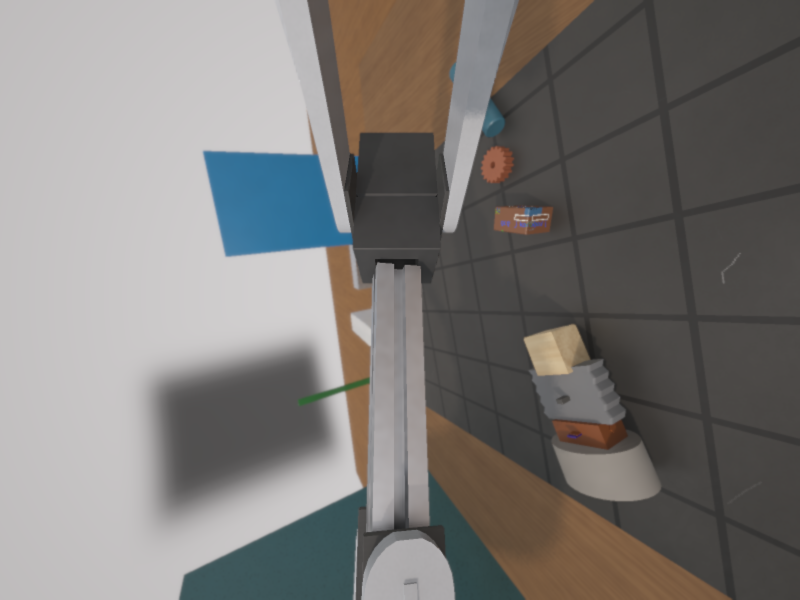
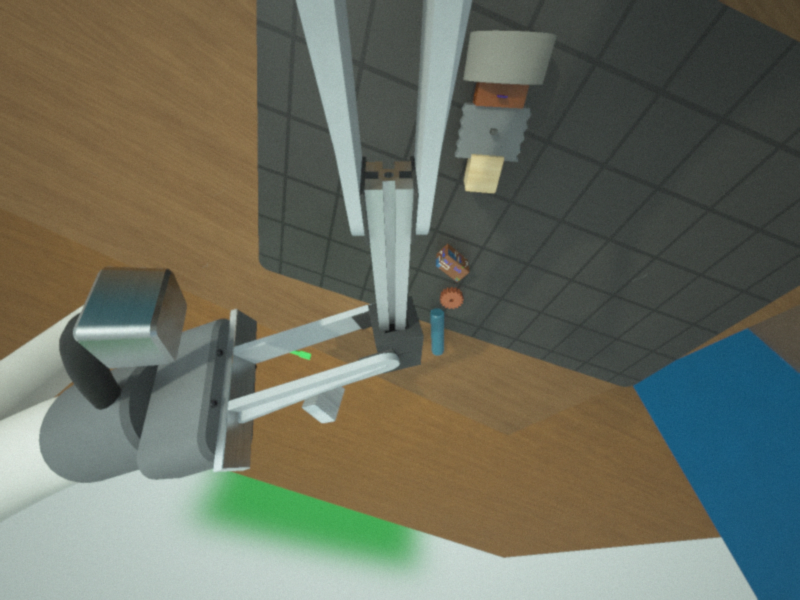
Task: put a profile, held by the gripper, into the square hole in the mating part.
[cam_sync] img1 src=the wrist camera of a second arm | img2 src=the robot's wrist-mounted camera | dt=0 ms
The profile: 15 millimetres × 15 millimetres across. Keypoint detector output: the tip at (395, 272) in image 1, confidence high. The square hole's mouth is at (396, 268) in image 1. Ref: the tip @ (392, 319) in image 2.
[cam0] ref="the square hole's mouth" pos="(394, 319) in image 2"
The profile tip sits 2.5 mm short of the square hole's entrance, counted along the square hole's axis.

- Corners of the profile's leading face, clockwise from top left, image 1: (377, 262), (420, 266), (410, 281), (372, 278)
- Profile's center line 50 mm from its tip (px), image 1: (395, 422)
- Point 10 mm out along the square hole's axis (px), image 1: (396, 293)
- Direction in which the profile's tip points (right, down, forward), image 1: [0.00, -0.95, 0.32]
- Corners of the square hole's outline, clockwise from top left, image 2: (380, 311), (403, 306), (409, 327), (384, 333)
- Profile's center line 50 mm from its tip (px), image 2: (390, 266)
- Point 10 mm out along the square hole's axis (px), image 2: (393, 311)
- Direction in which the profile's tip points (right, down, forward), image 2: [0.00, 0.55, 0.83]
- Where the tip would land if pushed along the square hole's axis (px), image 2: (392, 320)
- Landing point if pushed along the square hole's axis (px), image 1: (395, 266)

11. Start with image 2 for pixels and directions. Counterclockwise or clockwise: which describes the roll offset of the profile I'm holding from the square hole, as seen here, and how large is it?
Clockwise, 11°.

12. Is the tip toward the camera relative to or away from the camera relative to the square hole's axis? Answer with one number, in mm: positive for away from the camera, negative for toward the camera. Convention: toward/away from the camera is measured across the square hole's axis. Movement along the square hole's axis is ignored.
-0.7

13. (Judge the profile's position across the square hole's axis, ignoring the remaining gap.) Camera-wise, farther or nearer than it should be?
Nearer

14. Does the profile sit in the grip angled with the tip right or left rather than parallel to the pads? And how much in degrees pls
0°

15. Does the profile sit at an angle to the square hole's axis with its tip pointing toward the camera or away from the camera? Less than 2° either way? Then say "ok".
ok

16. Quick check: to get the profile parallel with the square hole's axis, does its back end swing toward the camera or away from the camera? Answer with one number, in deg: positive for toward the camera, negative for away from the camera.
1

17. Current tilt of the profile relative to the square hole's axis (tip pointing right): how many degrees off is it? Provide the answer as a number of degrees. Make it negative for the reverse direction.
-2

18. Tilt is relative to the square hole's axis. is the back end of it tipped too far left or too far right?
right

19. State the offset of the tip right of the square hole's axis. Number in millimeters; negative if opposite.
-1.5

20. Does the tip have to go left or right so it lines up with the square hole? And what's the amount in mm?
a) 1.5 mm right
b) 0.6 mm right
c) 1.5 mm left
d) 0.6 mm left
a
